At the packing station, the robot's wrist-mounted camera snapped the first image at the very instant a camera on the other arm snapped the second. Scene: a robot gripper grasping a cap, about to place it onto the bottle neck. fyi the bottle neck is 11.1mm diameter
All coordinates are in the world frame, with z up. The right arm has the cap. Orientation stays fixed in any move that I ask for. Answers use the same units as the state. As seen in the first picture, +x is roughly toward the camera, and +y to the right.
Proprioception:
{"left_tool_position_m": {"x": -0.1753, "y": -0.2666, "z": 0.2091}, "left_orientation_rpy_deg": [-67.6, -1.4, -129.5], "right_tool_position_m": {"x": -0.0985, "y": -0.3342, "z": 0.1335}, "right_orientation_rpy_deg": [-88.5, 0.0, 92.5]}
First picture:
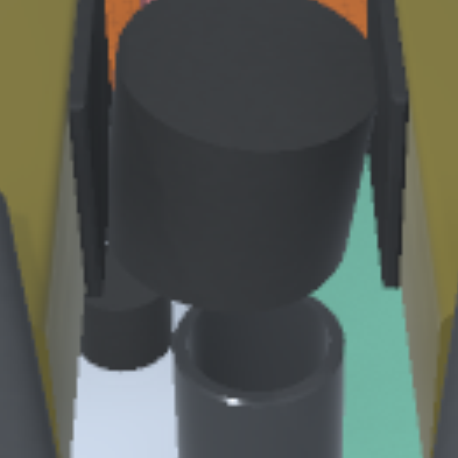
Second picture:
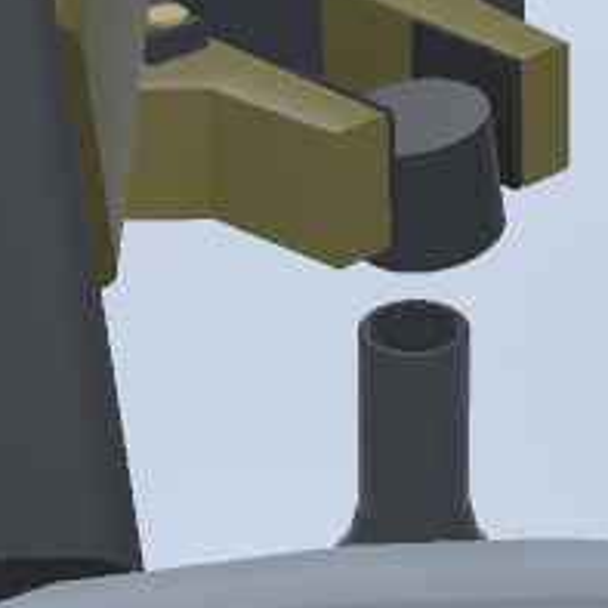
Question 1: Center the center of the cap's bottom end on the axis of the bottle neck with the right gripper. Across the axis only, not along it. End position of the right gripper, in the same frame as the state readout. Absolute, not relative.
{"x": -0.0984, "y": -0.3323, "z": 0.1335}
